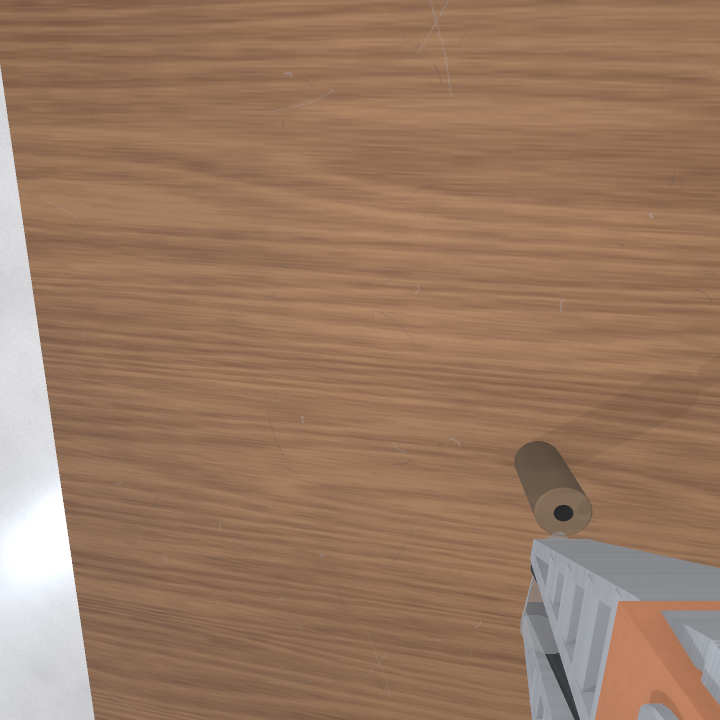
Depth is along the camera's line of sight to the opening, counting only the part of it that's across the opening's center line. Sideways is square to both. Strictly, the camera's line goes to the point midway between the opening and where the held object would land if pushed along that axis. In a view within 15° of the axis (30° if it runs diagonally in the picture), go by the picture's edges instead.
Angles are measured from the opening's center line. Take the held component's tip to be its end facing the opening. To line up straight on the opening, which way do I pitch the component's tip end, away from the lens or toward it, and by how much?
Toward the lens, 11.7°
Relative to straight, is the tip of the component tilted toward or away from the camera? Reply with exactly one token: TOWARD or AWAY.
AWAY
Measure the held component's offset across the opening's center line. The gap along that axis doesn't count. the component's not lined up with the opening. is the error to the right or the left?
to the left
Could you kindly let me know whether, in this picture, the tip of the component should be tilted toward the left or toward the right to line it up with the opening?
The tip should be tilted toward the left.
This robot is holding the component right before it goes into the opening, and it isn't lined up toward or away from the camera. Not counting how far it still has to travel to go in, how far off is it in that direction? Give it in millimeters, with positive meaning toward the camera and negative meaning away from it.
-1.9 mm
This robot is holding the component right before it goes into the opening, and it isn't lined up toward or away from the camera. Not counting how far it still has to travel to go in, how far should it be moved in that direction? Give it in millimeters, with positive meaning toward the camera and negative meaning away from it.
+1.9 mm
